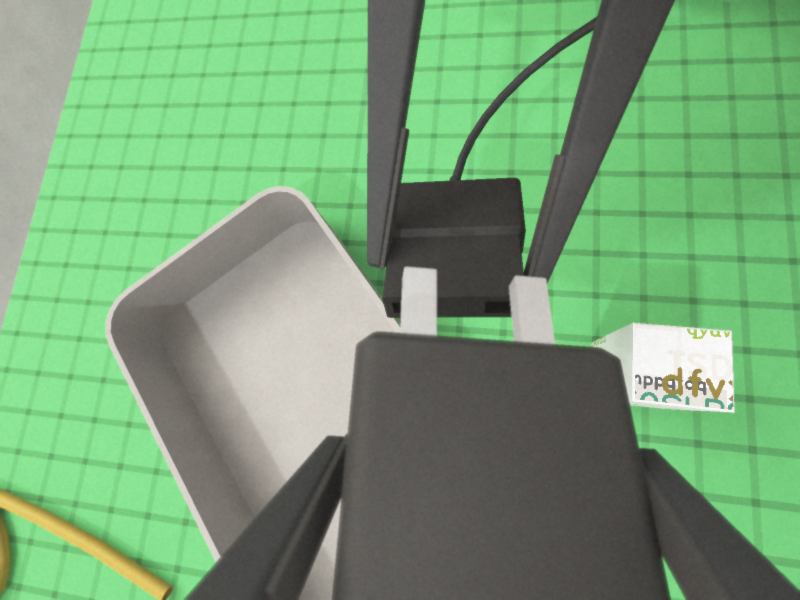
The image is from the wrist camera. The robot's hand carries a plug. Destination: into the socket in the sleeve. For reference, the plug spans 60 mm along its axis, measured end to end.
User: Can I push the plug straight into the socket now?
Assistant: No. Swing the plug's back end 6.2 degrees toward the camera, pivoting on its leading end. Turn it 12.8 degrees counterclockwise, as seen from its back end. Shift the plug 4 mm left and 17 mm away from the camera. Then guide it straight in.

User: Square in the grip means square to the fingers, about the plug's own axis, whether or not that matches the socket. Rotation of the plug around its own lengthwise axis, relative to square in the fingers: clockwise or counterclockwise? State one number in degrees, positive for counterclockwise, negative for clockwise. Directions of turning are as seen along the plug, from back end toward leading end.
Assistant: -12.8
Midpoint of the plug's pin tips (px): (473, 276)
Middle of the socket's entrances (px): (452, 307)
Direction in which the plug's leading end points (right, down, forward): [0.04, -0.87, 0.48]
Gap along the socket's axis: 4 mm
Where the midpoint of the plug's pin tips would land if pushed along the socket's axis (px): (473, 261)
